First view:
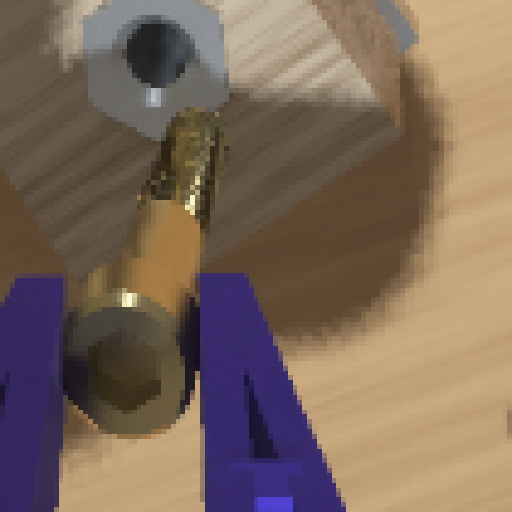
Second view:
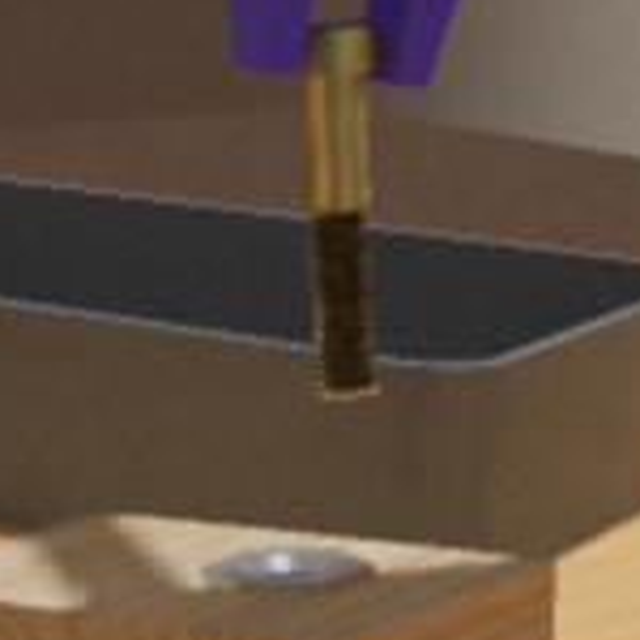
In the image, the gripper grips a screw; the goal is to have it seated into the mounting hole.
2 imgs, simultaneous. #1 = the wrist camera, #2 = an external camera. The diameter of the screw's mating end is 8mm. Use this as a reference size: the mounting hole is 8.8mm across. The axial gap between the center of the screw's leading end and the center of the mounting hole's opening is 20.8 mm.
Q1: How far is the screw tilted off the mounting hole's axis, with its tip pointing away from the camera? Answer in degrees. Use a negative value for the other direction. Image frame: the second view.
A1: -1.5
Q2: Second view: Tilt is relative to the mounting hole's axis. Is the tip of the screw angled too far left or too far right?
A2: Too far right
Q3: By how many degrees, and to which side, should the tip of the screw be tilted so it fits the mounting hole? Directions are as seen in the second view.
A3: 2.2° to the left
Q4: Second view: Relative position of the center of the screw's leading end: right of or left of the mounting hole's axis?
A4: right
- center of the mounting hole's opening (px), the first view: (154, 60)
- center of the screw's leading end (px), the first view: (197, 139)
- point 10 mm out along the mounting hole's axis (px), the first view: (142, 94)
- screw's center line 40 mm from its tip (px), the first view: (132, 343)
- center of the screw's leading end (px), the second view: (347, 392)
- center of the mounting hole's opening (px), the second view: (287, 564)
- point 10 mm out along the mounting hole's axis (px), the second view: (286, 485)
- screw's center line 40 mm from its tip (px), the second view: (329, 57)
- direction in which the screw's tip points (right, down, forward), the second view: [0.08, 0.94, 0.32]
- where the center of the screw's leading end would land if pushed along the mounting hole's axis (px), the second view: (349, 557)
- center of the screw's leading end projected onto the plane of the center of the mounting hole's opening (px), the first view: (215, 63)
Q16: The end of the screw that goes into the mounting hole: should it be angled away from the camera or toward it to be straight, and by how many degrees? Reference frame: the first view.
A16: Toward the camera, 1.6°
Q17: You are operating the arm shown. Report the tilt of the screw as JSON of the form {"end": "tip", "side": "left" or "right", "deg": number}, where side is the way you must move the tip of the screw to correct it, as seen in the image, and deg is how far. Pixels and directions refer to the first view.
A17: {"end": "tip", "side": "left", "deg": 2.1}
